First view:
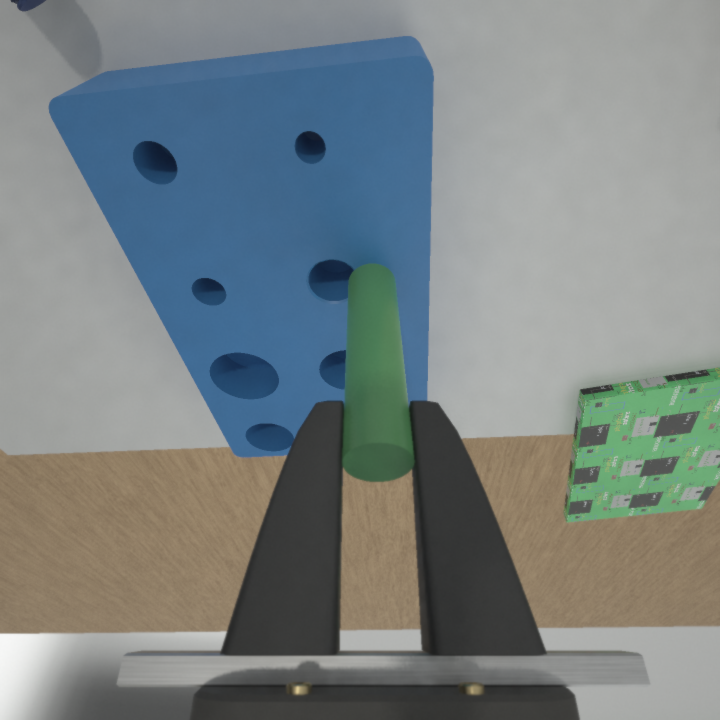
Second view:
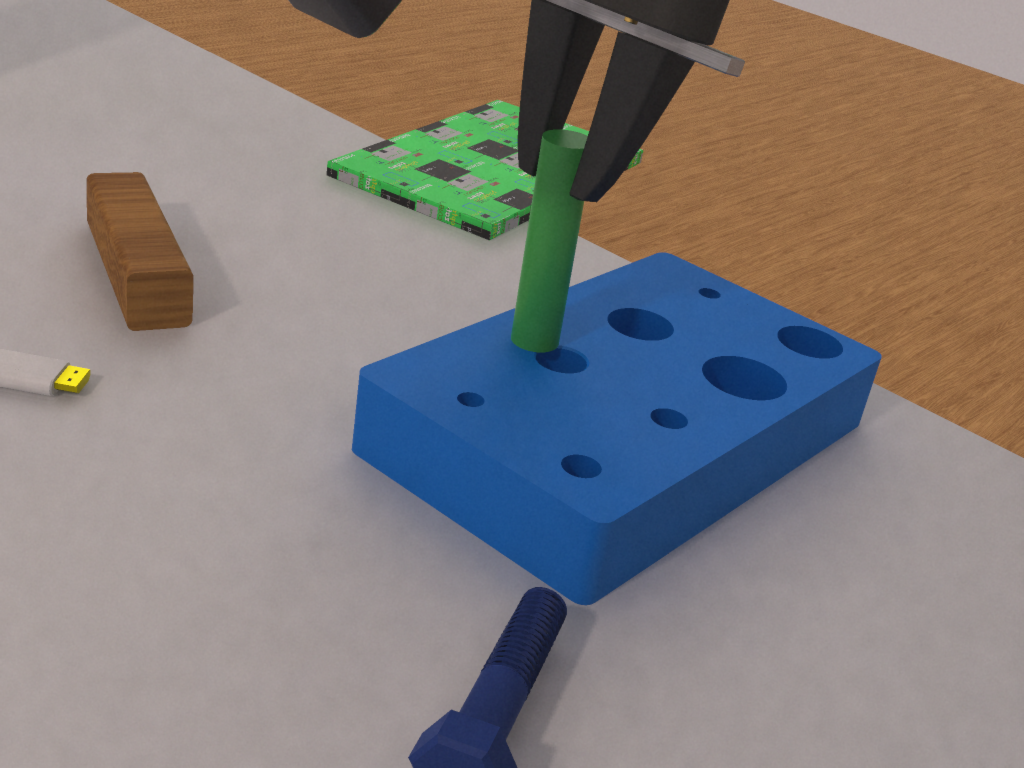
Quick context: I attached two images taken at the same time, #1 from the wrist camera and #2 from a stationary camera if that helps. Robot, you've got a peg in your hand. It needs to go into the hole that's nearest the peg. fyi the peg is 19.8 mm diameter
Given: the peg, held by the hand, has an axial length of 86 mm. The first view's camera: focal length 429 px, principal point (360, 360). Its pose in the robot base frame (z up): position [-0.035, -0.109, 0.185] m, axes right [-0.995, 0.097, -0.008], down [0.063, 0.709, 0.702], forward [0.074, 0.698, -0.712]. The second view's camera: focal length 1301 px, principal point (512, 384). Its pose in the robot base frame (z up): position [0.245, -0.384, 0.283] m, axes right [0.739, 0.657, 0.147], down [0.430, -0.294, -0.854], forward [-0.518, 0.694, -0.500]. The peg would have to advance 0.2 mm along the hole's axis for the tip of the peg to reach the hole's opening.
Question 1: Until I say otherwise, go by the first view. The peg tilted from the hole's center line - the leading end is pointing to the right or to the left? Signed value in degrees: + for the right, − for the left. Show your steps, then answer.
Leading end at (371, 284)
50 mm back along its center line: (374, 369)
If it were straight, that would be at (373, 370)
The difference has a component of 1.2 px to the right
At about 2.98 px/mm, that's 1.2 / 2.98 = 0.4 mm
Its back end leans asin(0.4 / 50) = 0° that way
Answer: 0

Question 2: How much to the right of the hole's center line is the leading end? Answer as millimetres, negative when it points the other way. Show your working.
Leading end at (371, 284), hole at (332, 282)
Gap along the axis ≈ 0.2 mm
Pushed straight in, it lands at (371, 283)
Its miss has a component of 39.0 px to the right
Scale that way ≈ 2.39 px/mm
Offset = 39.0 / 2.39 = 16.3 mm
Answer: 16.3

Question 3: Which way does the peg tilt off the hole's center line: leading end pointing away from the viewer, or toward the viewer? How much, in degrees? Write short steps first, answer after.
Leading end at (371, 284)
50 mm back along its center line: (374, 369)
If it were straight, that would be at (373, 370)
The difference has a component of 0.5 px toward the viewer
At about 2.09 px/mm, that's 0.5 / 2.09 = 0.2 mm
Its back end leans asin(0.2 / 50) = 0° that way
Answer: 0°

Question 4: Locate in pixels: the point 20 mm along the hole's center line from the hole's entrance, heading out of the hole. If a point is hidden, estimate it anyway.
(330, 312)

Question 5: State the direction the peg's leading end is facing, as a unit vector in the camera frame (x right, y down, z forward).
[0.00, -0.70, 0.72]

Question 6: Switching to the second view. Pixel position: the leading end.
(534, 340)

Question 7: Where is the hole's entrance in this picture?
(561, 359)

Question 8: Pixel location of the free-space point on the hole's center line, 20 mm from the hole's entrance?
(570, 314)

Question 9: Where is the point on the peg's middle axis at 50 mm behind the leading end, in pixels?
(553, 227)

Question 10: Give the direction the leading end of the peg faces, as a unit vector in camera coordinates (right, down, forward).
[-0.14, 0.86, 0.50]

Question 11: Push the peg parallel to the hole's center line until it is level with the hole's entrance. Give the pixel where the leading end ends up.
(534, 340)
